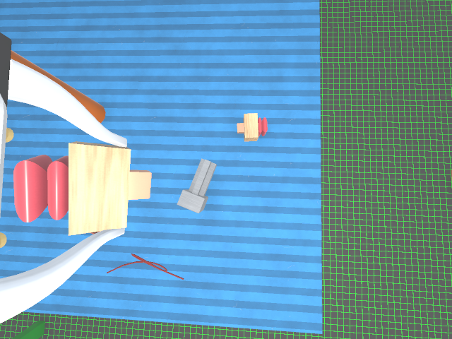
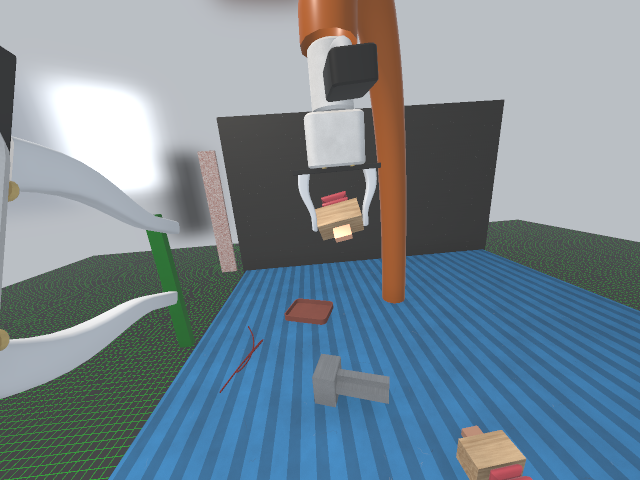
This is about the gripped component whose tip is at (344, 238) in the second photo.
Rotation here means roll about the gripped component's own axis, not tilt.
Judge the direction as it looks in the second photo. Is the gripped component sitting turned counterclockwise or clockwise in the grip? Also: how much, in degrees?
14 deg counterclockwise
